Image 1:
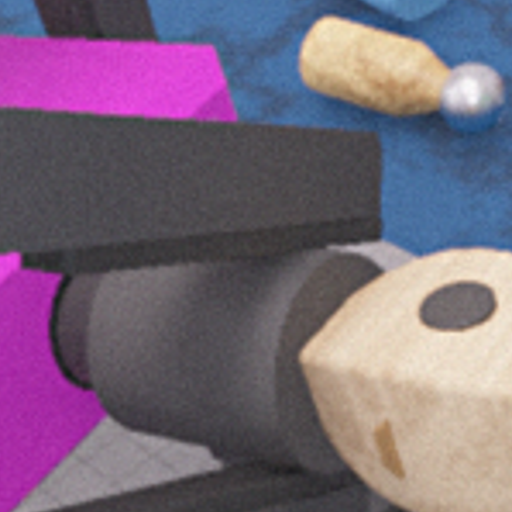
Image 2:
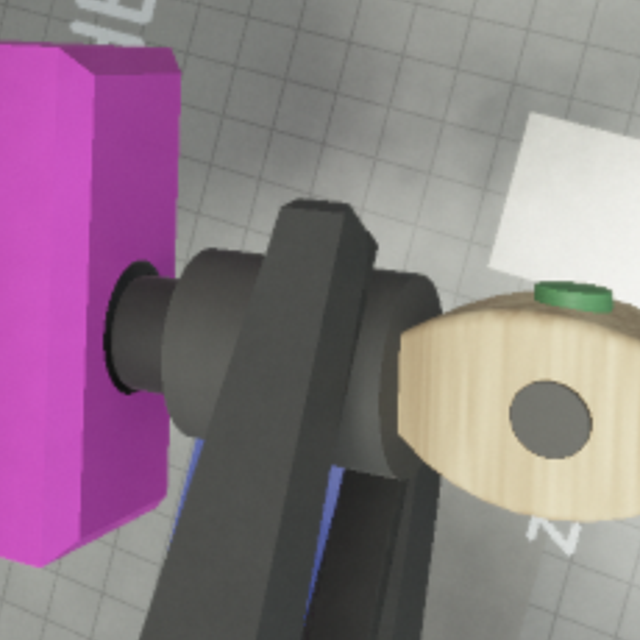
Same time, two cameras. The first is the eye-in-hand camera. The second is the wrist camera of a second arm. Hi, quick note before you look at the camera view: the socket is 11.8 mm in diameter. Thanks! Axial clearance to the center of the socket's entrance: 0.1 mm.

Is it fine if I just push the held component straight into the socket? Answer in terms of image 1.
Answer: Yes. It's lined up and straight, so push it straight in.

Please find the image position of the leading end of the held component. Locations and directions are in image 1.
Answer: (98, 320)

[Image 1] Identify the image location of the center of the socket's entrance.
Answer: (99, 317)

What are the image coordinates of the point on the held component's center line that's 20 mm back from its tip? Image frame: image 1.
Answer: (287, 352)

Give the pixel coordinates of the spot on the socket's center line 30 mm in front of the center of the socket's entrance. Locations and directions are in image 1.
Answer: (394, 368)

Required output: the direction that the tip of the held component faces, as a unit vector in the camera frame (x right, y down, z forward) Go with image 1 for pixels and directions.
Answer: [-0.79, -0.04, 0.62]

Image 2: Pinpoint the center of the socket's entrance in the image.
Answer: (136, 326)

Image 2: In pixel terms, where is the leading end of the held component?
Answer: (137, 330)

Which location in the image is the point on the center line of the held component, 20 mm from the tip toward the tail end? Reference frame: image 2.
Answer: (351, 365)

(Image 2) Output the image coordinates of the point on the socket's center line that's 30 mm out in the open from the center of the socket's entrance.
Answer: (471, 381)

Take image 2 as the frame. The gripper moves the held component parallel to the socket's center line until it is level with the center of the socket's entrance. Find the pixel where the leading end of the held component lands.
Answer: (135, 330)

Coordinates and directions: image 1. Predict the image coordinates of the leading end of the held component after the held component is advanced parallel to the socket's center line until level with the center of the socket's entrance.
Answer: (97, 320)
